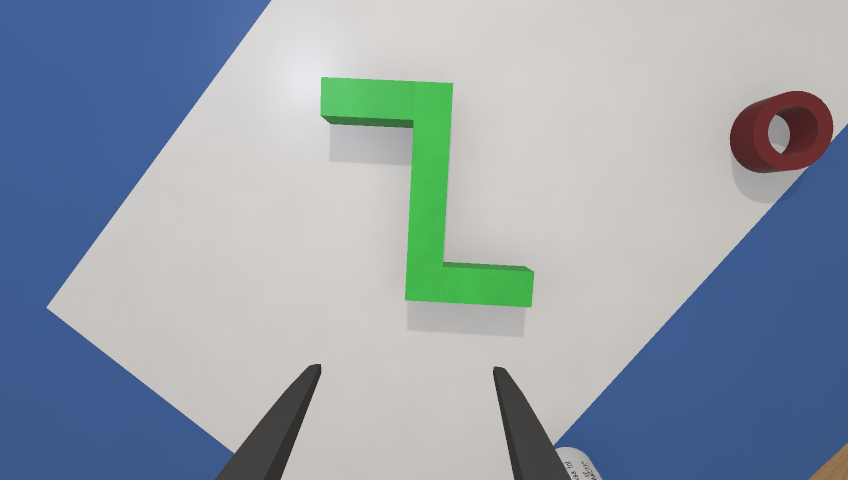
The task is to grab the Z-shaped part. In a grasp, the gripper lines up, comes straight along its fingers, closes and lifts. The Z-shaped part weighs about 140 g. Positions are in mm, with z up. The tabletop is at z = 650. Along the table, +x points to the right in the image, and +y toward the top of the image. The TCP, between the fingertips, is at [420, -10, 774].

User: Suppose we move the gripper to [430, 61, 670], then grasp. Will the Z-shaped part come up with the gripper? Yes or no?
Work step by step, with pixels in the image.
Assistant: Open fingertips: [381, 199] and [485, 199]
Their height above the table: 20 mm
Way in: clear.
The fingers overlap it by 5 mm from their tips.
Width at the pads: 24 mm
Once gripped, the pads press on it head-on.
Weight: about 140 g
Center of mass: [428, 195]
The pads can hold that.
Answer: Yes

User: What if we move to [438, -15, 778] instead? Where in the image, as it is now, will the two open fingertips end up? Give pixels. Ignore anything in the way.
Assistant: [365, 382] and [541, 385]
